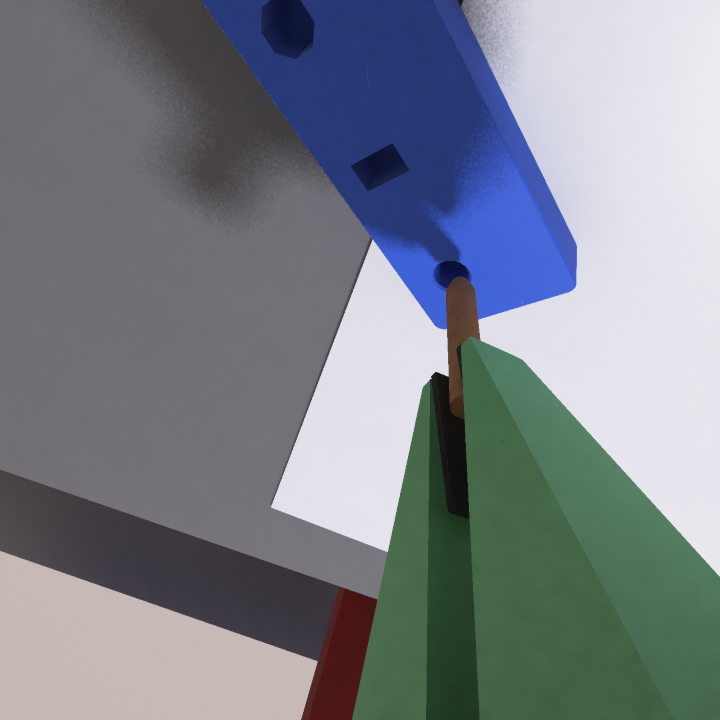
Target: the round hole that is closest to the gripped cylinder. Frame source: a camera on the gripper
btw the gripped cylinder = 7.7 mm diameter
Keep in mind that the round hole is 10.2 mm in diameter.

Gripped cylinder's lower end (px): (459, 283)
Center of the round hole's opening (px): (450, 276)
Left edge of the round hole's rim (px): (433, 272)
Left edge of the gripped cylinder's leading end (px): (451, 282)
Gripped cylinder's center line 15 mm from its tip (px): (462, 317)
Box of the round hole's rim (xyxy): [433, 261, 468, 290]
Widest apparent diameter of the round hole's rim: 36 px
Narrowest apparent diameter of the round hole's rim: 28 px
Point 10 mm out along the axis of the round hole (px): (445, 299)
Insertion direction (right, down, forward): [0.25, -0.72, 0.65]
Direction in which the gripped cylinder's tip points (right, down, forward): [0.09, -0.66, 0.74]
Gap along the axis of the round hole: 7 mm
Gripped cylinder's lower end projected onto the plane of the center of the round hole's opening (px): (463, 267)
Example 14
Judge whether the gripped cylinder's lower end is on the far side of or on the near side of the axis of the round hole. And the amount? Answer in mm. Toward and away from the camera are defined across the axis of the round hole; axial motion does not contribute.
4 mm to the near side
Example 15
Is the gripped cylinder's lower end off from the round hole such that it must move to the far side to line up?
Yes
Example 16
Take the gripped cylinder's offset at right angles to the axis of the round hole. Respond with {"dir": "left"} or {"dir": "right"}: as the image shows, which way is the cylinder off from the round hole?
{"dir": "right"}
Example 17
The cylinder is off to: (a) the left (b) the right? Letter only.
b
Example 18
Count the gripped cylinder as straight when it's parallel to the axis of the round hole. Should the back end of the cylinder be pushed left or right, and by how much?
Left, 9°
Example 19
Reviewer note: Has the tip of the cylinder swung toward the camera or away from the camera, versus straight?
The tip has swung 7° away from the camera.
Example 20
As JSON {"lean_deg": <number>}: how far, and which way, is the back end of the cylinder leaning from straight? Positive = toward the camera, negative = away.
{"lean_deg": 7}
